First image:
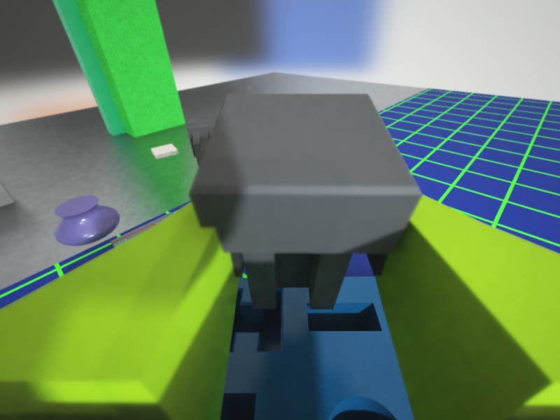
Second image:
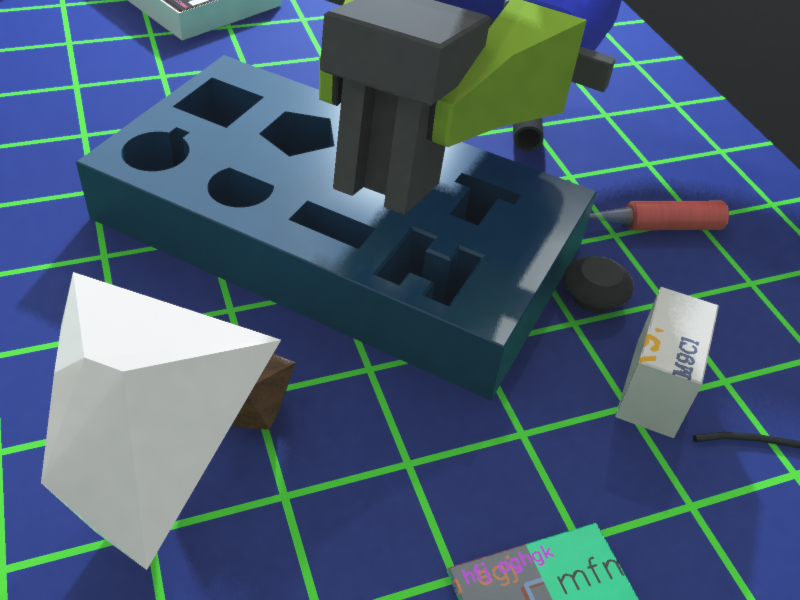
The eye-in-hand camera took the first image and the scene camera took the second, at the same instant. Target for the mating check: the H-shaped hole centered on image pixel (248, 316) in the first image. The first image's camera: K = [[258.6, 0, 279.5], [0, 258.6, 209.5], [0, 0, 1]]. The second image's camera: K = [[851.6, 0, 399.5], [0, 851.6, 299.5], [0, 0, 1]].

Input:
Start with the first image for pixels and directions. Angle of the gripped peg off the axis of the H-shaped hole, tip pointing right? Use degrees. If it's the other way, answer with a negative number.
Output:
0
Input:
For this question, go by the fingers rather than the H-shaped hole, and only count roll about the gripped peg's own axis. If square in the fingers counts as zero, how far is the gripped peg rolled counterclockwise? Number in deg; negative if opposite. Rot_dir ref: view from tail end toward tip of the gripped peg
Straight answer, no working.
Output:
0
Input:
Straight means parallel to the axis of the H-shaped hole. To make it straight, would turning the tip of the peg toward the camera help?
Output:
Yes
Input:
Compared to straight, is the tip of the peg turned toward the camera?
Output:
No
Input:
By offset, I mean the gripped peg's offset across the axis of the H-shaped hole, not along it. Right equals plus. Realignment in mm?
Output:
-20 mm
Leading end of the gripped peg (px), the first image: (292, 274)
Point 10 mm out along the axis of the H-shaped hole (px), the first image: (246, 303)
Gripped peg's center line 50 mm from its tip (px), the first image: (297, 174)
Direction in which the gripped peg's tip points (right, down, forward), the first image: [0.00, 0.69, 0.72]
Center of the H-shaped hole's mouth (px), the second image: (430, 264)
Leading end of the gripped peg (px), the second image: (386, 187)
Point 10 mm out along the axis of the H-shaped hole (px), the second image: (432, 245)
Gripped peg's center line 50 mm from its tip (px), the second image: (405, 51)
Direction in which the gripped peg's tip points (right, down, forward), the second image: [-0.13, 0.81, 0.58]
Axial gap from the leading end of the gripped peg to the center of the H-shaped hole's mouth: 28 mm
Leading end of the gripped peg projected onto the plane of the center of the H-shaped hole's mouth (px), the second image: (382, 245)
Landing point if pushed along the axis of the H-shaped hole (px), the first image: (292, 315)
